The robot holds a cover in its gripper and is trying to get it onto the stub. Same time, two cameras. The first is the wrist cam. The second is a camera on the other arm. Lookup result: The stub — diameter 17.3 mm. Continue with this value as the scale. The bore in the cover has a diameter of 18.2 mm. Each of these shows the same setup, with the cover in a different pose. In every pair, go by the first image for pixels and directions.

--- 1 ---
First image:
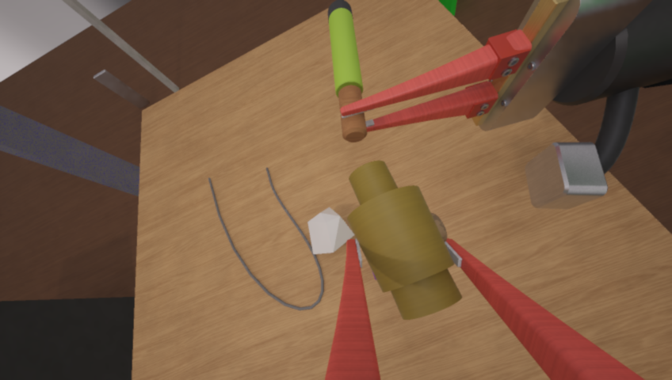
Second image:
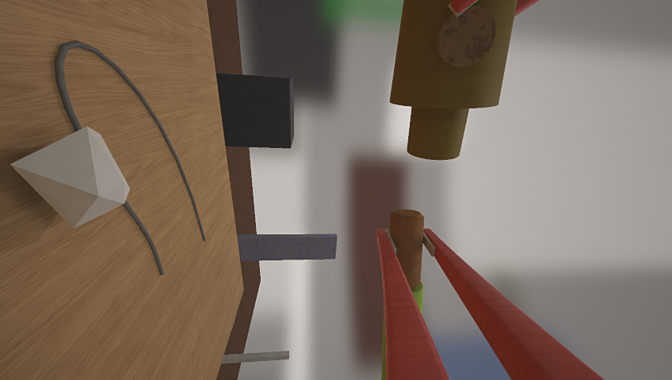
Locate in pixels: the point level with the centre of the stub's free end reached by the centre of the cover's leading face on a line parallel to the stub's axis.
(361, 128)

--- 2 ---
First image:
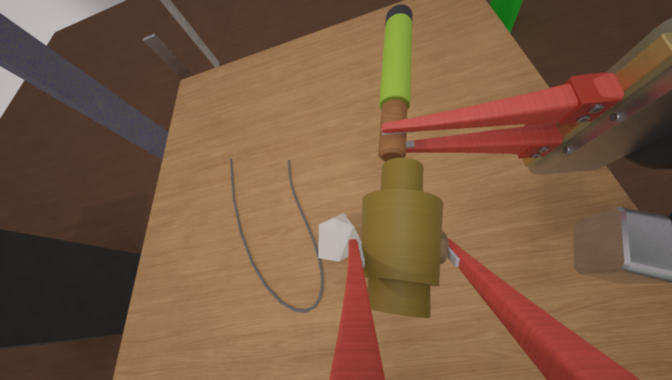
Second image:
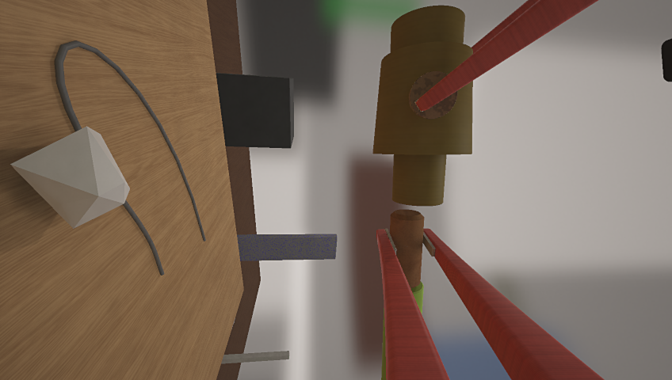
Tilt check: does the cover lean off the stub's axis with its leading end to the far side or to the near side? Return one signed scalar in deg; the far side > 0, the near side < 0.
0
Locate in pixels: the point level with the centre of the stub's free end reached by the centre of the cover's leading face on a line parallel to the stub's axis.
(402, 156)

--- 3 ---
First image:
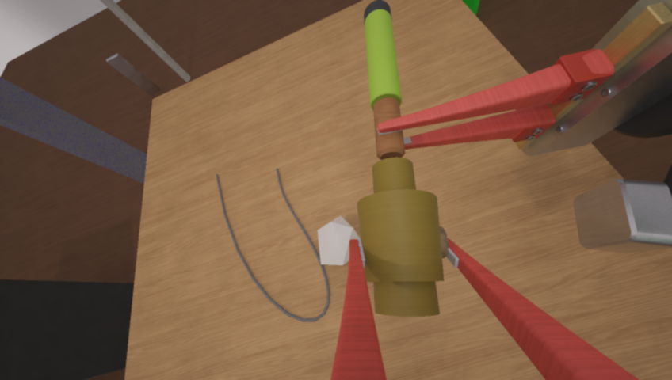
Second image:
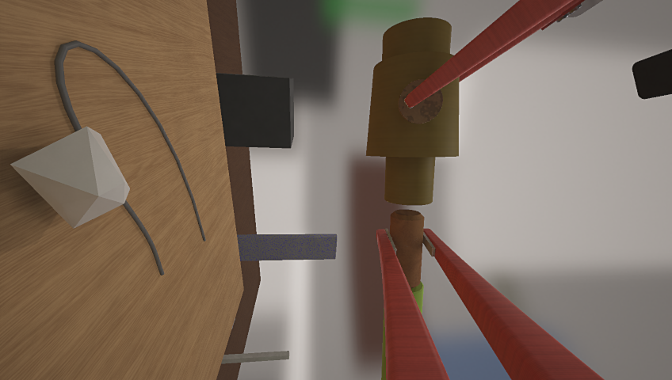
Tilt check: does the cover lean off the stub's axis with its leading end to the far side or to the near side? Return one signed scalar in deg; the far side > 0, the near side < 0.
0
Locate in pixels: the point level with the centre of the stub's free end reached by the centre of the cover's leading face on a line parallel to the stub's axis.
(391, 157)

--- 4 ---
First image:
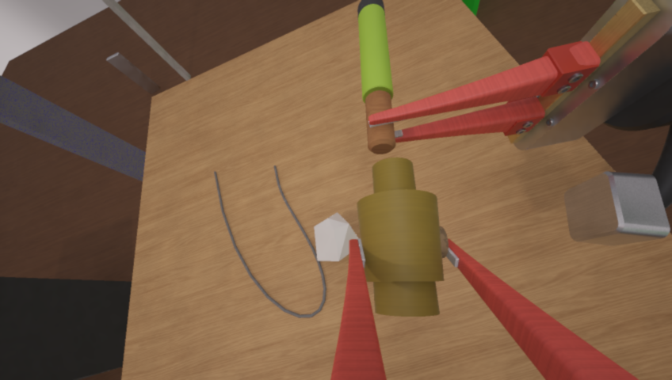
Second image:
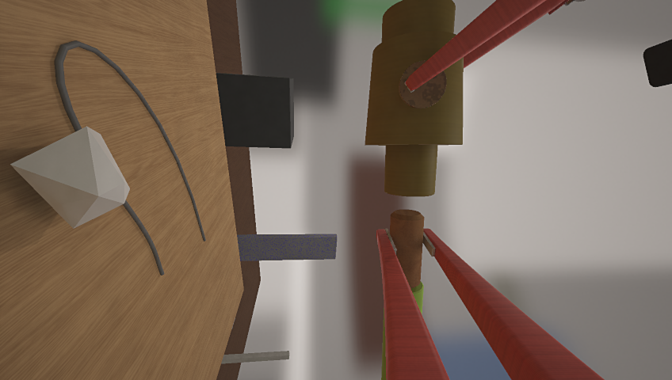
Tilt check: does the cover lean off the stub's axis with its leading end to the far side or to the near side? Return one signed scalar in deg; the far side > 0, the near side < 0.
0
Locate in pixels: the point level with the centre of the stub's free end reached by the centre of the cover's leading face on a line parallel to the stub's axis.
(390, 149)

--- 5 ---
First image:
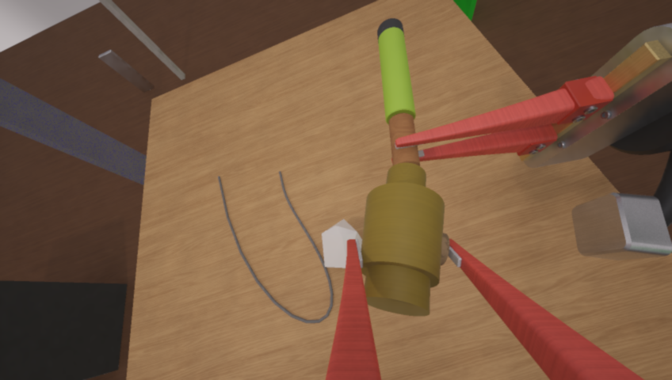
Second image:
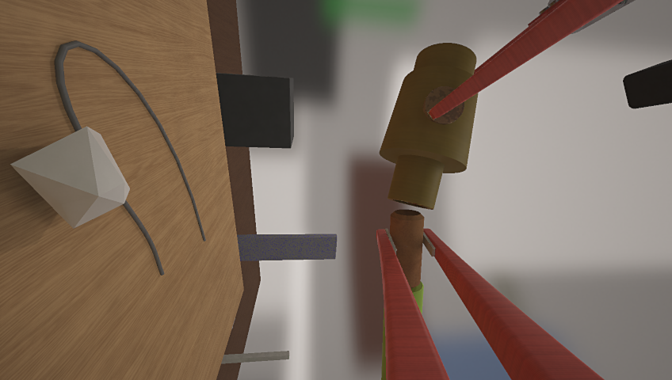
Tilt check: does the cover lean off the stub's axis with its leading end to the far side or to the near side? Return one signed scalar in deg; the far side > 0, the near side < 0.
17
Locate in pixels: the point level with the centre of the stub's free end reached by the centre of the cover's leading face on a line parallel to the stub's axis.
(405, 168)

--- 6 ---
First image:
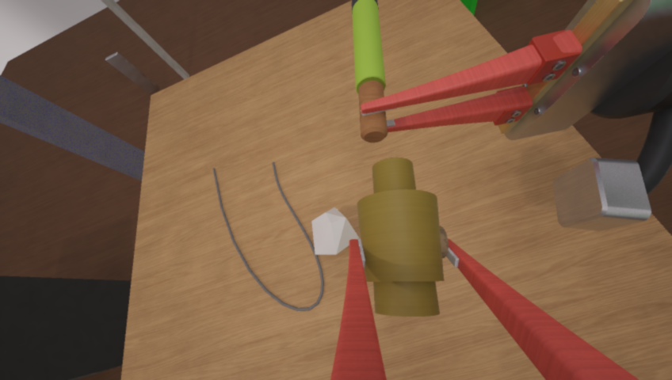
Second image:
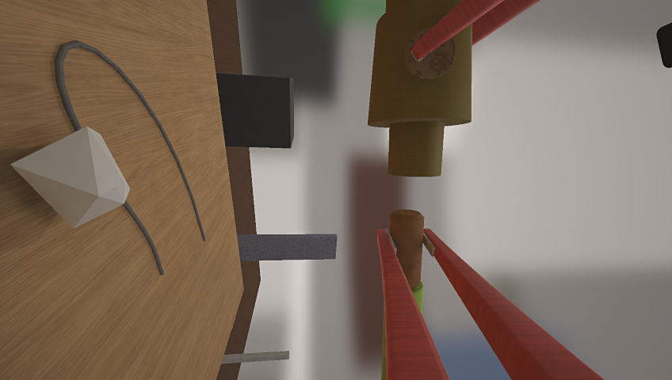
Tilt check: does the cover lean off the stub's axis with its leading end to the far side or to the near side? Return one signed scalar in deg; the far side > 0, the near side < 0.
0
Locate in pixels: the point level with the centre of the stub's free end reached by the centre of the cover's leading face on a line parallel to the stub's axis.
(389, 136)
